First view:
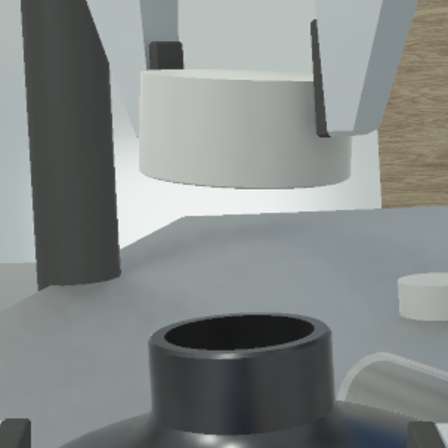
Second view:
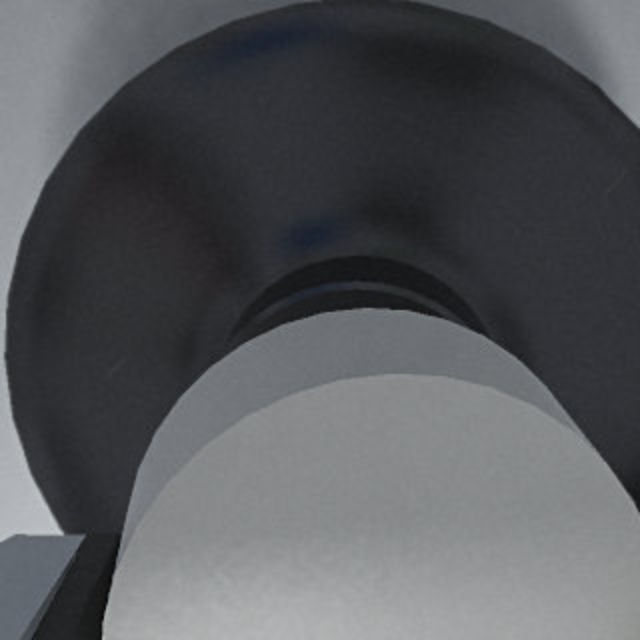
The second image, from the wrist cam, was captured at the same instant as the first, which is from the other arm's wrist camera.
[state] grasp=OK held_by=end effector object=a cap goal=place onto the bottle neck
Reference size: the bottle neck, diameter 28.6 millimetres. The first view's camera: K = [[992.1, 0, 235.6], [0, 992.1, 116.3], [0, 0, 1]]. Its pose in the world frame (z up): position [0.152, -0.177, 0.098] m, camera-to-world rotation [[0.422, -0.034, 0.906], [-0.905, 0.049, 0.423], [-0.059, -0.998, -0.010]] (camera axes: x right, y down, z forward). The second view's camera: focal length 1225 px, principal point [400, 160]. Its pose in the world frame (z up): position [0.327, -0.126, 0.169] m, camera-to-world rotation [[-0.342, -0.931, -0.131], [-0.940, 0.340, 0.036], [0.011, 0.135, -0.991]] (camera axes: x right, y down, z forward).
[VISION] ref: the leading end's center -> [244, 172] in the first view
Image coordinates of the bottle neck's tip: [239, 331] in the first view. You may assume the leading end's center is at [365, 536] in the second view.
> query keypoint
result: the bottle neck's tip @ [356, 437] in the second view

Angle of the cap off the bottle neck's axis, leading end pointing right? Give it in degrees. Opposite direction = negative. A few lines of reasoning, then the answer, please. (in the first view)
Leading end at [244, 172]
10 mm back along its center line: [246, 108]
If it were straight, that would be at [240, 108]
The difference has a component of 5.6 px right
At about 6.44 px/mm, that's 5.6 / 6.44 = 0.9 mm
Its back end leans asin(0.9 / 10) = 5° that way, so its leading end points left
Answer: -5
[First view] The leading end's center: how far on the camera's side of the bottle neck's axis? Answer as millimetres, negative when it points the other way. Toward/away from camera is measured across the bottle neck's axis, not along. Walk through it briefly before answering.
The first view: leading end at [244, 172], bottle neck at [239, 331]
The second view: leading end at [365, 536], bottle neck at [356, 437]
Let g be the gap along the axis, d the offset away from the first view's camera, and s the offset to the right in the first view
s ≈ 2.3 mm
In the first view it looks 24.1 mm out along the axis: 0.98 g + 0.22 d = 24.1
In the second view it looks 1.1 mm across the axis (right is positive): -0.76 d + 0.65 s = 1.1
Solving: g = 24.5 mm, d = 0.5 mm
Answer: -0.5
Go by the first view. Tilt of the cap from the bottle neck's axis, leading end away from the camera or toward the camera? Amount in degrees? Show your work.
If it were straight, the cap would be seen about 86° from end-on
It's seen about 82° from end-on
Its back end leans 86 - 82 = 4° toward the camera, so its leading end points away from the camera
Answer: Away, 4°
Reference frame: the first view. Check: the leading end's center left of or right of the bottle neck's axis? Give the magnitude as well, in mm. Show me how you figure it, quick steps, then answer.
Leading end at [244, 172], bottle neck at [239, 331]
Gap along the axis ≈ 24.6 mm
Pushed straight on, it lands at [253, 329]
Its miss has a component of 14.6 px right
Scale that way ≈ 6.42 px/mm
Offset = 14.6 / 6.42 = 2.3 mm
Answer: Right, 2.3 mm
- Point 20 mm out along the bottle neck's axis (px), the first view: [231, 203]
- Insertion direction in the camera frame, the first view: [0.06, 1.00, 0.01]
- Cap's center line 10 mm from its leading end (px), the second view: [381, 605]
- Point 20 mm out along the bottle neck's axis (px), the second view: [349, 534]
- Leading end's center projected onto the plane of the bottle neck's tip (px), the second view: [369, 416]
